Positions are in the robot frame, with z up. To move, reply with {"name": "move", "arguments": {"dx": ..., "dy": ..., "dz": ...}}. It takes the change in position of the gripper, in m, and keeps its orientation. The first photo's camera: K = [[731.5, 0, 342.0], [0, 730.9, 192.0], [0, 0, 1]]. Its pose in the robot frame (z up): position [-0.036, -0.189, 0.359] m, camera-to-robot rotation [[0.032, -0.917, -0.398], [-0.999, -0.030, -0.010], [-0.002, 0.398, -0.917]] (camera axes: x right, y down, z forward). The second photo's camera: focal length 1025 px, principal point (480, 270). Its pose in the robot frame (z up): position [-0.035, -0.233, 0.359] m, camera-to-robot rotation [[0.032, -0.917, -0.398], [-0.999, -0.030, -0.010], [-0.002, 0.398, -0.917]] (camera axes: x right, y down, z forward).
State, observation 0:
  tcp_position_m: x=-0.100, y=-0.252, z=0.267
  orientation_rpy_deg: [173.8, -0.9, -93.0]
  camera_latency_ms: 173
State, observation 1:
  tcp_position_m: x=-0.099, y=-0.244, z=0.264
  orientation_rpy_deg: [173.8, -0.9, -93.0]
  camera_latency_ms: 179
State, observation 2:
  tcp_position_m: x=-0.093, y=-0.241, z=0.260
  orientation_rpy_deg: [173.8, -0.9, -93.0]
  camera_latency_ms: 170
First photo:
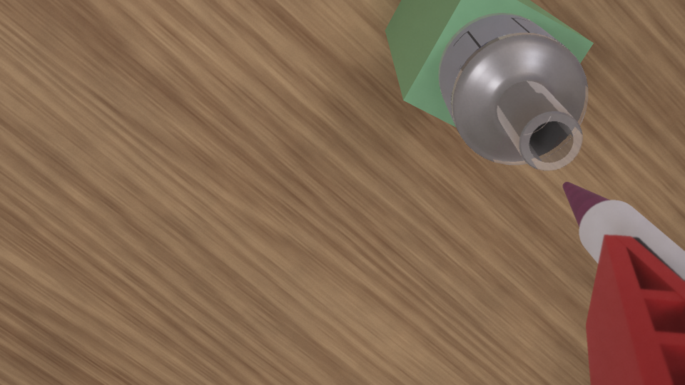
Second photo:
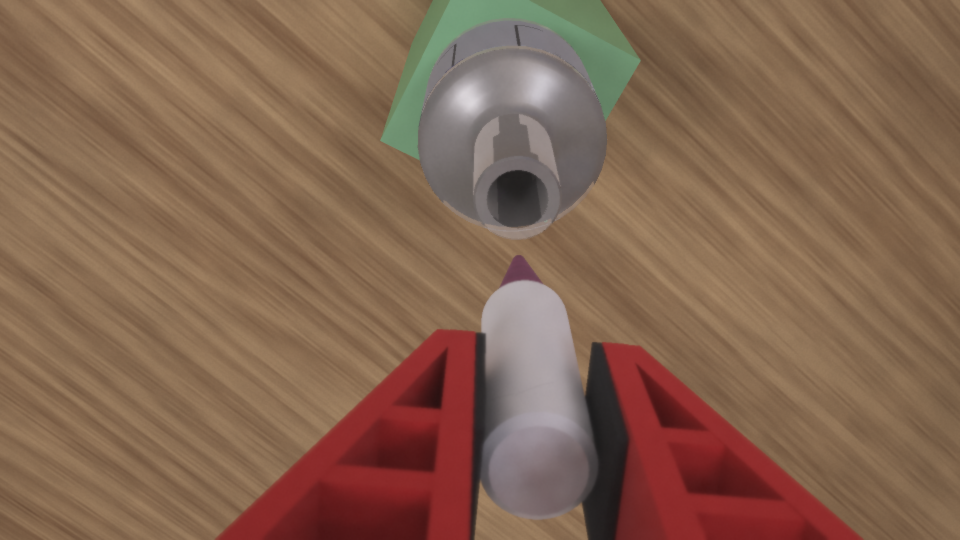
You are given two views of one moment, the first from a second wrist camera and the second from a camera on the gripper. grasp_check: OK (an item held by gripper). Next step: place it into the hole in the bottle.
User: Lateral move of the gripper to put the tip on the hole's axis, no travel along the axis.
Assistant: {"name": "move", "arguments": {"dx": 0.005, "dy": 0.000, "dz": 0.000}}
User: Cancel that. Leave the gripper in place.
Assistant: {"name": "move", "arguments": {"dx": 0.000, "dy": 0.000, "dz": 0.000}}
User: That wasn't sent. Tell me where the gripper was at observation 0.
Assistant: x=-0.100, y=-0.252, z=0.267
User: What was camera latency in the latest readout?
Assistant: 170 ms
